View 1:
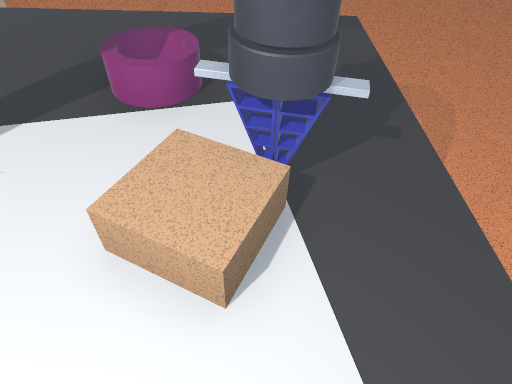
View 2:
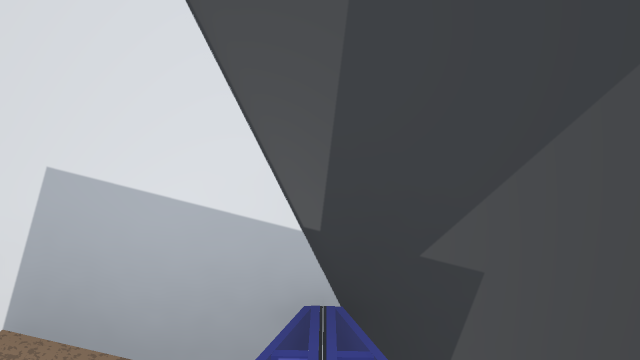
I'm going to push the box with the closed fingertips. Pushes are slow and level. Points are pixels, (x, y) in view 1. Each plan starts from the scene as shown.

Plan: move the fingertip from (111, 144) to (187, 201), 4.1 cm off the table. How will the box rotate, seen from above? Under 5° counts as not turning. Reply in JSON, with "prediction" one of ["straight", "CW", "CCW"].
{"prediction": "CCW"}

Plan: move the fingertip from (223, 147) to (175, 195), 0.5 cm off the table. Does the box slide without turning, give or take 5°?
No

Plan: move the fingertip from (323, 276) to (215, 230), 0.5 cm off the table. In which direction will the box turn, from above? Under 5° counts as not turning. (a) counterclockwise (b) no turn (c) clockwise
b

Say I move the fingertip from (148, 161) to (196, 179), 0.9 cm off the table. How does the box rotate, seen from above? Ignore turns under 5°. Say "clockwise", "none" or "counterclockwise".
clockwise

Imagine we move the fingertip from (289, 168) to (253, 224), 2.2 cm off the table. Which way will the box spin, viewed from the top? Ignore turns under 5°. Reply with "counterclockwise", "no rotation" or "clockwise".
clockwise

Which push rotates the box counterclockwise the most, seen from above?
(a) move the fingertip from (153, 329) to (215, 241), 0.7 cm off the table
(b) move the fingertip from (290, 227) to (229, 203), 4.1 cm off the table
(a)
